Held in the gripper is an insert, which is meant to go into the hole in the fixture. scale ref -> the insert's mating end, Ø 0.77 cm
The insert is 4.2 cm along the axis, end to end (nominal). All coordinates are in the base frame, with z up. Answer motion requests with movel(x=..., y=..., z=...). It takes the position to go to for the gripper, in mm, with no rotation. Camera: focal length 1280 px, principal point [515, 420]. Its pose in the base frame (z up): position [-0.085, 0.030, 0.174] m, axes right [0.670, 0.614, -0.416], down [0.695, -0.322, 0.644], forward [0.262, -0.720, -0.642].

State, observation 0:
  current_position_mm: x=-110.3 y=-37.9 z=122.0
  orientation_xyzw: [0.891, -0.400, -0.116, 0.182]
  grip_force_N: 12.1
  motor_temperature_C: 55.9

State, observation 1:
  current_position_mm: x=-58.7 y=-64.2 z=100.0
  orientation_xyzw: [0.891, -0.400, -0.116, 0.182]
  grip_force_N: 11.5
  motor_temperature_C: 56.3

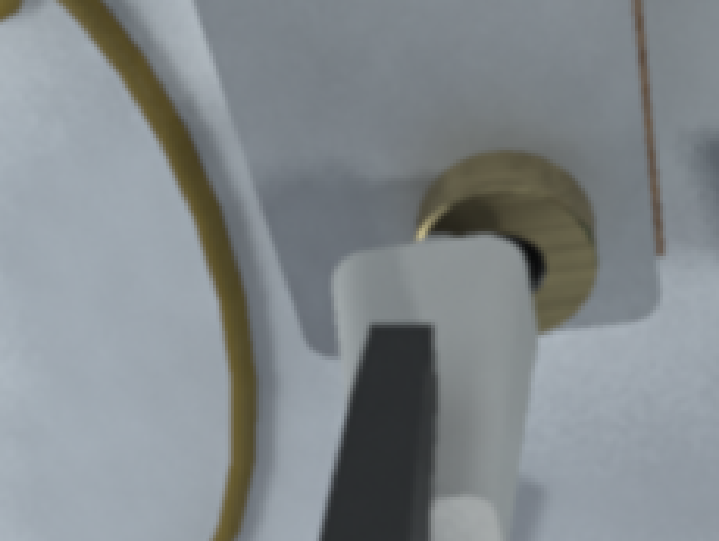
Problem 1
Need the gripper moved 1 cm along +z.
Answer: movel(x=-58.7, y=-64.2, z=110.0)

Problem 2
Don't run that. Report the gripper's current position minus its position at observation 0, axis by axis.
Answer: x=51.6 y=-26.3 z=-22.0
